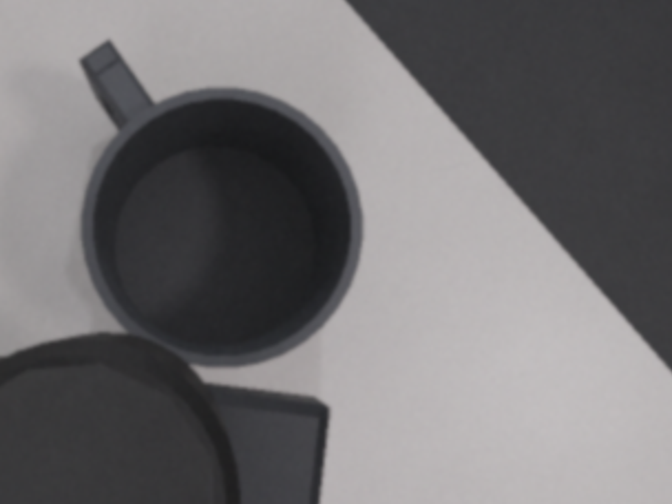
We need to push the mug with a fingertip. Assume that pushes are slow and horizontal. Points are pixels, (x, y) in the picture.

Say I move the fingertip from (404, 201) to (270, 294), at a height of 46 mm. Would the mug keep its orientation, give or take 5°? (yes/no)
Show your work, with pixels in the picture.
In the picture, it goes mostly left.
The center of mass is at (207, 225).
The push's line passes below the center of mass.
Pushing left, below the center of mass, turns it clockwise.
Answer: no
